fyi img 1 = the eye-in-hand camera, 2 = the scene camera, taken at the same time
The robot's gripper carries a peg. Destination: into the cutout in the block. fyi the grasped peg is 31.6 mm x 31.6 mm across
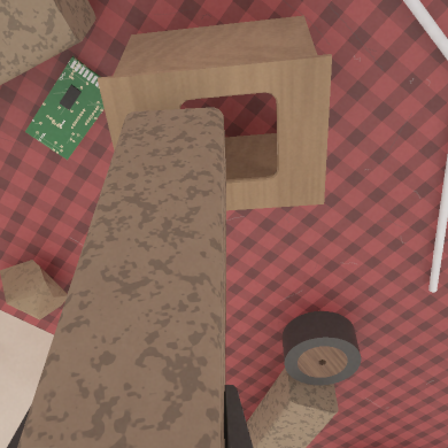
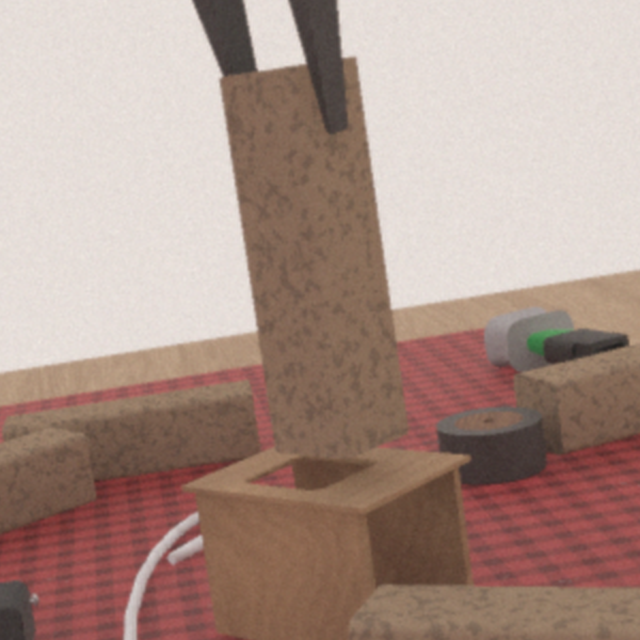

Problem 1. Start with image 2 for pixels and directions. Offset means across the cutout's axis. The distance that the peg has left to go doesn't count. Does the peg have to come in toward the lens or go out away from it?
out
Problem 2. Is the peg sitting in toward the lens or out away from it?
in
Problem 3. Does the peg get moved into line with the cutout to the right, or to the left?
left
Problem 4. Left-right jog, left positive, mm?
11.1 mm
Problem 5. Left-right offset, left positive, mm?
-11.1 mm
